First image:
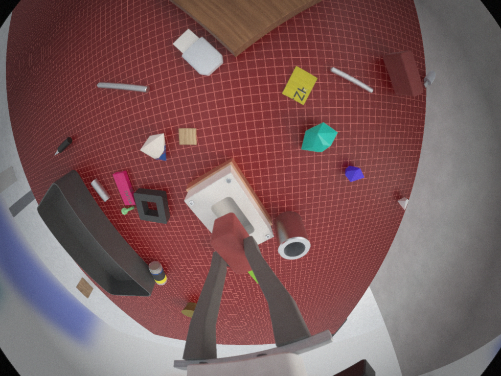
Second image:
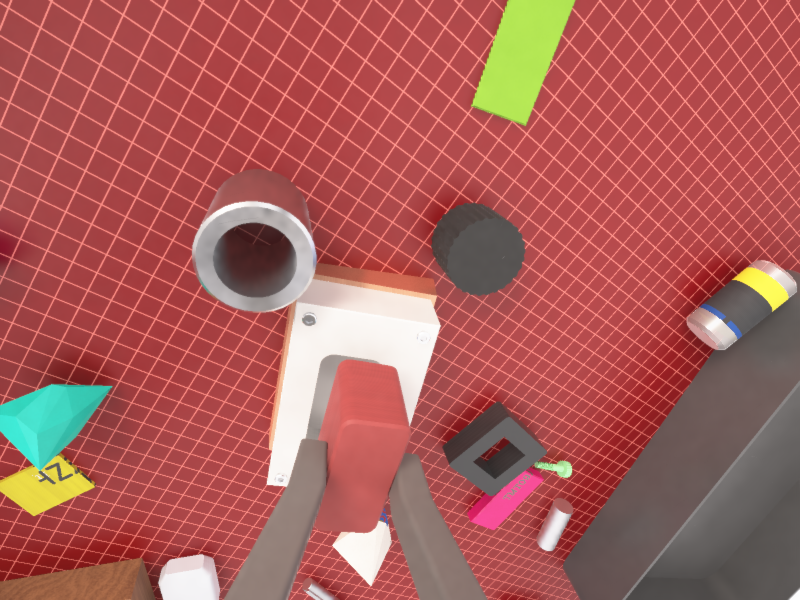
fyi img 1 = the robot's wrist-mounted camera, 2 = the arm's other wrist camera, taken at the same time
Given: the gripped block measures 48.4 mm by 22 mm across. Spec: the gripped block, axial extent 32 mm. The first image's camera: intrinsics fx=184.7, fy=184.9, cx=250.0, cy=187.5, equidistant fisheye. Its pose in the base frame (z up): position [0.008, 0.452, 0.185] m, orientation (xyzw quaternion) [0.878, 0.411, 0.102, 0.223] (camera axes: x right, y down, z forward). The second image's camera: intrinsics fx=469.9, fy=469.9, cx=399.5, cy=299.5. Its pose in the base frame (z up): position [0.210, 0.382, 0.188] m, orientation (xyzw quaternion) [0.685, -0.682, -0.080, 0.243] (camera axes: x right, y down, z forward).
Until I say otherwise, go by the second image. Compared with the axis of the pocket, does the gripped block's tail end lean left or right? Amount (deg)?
2 deg right
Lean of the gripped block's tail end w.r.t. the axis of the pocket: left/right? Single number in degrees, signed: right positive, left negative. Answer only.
2
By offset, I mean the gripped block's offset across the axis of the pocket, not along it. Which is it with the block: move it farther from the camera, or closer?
Move it farther from the camera, 7.3 mm.
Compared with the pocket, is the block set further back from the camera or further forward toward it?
Further forward
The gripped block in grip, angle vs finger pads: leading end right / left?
left
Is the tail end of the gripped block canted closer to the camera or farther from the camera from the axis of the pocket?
farther
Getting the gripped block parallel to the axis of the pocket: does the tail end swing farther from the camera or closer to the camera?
closer
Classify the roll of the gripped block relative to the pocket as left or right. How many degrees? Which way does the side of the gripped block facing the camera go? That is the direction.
2 deg right
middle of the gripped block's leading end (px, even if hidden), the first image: (235, 233)
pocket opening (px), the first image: (233, 219)
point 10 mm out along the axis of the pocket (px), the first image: (233, 225)
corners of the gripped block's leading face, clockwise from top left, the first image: (214, 220), (232, 211), (255, 244), (238, 251)
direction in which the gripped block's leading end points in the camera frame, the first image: [-0.05, -0.41, 0.91]
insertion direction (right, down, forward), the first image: [-0.10, -0.42, 0.90]
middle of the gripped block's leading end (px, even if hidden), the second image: (354, 413)
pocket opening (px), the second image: (342, 410)
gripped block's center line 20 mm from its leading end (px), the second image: (357, 453)
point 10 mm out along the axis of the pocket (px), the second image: (342, 427)
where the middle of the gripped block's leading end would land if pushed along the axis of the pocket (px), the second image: (354, 395)
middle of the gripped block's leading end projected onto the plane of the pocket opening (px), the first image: (235, 226)
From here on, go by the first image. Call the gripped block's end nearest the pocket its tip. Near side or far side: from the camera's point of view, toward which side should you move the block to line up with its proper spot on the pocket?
Near side
